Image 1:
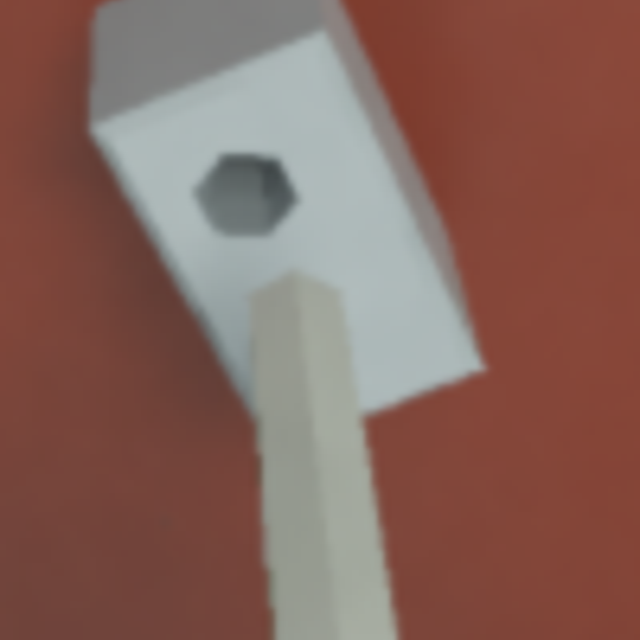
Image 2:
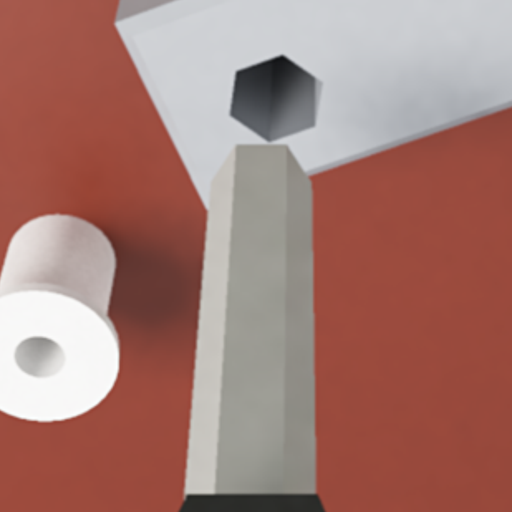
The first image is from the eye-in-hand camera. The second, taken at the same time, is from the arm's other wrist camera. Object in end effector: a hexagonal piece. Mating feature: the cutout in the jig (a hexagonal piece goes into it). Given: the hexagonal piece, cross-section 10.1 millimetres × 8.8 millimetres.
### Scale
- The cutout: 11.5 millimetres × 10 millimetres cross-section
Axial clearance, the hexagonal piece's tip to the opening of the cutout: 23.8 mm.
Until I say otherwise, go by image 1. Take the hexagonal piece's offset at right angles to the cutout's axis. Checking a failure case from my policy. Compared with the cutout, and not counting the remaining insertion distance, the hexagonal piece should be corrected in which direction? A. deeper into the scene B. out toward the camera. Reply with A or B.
A

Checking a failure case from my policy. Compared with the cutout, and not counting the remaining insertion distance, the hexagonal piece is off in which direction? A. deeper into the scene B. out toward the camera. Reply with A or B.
B

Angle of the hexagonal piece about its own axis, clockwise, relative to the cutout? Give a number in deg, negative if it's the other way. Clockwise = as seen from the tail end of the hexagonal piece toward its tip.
23

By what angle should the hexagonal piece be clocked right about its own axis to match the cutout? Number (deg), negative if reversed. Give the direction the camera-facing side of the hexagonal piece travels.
-23

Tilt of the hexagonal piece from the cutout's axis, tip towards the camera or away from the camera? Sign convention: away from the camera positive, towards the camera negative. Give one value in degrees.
0

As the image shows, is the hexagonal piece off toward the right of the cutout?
Yes

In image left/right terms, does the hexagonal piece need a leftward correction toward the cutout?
Yes

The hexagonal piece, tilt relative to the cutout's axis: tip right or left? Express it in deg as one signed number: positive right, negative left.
0

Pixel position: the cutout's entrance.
(246, 196)

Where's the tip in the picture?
(294, 311)

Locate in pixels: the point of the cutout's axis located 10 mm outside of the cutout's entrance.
(251, 245)

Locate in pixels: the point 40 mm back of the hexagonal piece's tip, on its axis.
(329, 603)

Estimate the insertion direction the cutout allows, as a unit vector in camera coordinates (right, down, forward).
[-0.11, -0.53, 0.84]

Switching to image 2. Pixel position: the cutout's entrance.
(275, 99)

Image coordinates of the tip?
(261, 179)

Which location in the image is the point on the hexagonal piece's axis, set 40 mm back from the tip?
(252, 433)

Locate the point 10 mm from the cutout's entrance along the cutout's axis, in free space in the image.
(274, 142)

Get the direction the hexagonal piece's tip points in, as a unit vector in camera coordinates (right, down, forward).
[0.01, -0.46, 0.89]

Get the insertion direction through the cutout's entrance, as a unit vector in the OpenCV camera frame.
[0.02, -0.46, 0.89]

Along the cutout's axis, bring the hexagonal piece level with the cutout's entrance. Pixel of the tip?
(267, 71)

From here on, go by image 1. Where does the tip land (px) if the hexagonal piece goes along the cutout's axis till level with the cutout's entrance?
(278, 186)
